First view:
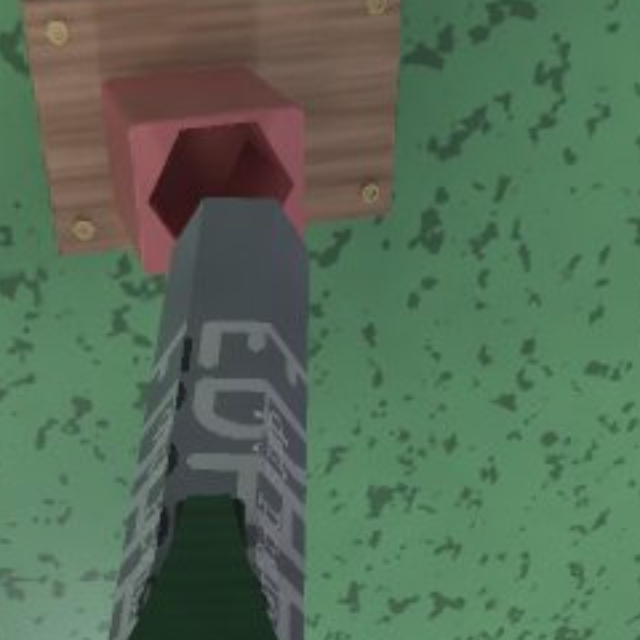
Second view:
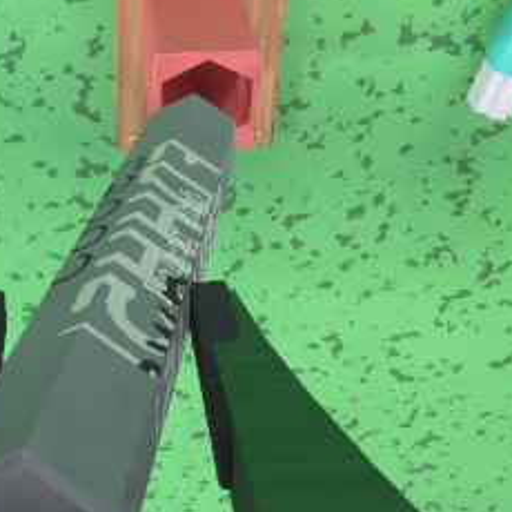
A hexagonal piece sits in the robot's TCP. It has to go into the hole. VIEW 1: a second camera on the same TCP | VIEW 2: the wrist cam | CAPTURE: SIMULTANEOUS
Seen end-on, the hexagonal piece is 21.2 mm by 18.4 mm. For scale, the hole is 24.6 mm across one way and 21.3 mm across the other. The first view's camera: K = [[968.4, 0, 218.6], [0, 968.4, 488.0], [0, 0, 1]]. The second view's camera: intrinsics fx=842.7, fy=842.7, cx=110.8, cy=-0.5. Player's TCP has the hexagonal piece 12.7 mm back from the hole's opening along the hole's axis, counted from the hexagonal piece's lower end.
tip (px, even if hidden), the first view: (240, 246)
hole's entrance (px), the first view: (222, 193)
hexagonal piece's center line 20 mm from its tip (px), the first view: (233, 332)
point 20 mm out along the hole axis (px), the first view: (253, 232)
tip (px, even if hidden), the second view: (193, 137)
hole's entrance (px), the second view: (206, 102)
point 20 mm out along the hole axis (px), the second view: (219, 159)
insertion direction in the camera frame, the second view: [-0.04, -0.50, 0.87]
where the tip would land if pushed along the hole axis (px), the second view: (187, 102)
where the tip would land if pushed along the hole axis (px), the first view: (222, 220)
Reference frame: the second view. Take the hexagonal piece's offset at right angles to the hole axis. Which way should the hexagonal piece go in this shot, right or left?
It should go right.
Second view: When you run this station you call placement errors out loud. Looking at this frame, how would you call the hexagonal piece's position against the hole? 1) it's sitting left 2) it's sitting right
1
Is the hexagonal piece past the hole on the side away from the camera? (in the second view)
No
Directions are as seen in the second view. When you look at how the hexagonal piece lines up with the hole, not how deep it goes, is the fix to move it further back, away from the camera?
Yes
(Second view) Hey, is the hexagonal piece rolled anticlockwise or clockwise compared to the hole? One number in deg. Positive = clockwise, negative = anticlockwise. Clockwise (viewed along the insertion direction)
0
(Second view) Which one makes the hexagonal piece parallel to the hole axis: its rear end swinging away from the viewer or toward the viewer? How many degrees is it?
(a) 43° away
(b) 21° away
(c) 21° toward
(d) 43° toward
b
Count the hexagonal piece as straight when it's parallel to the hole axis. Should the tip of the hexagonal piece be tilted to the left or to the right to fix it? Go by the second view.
The tip should be tilted to the left.
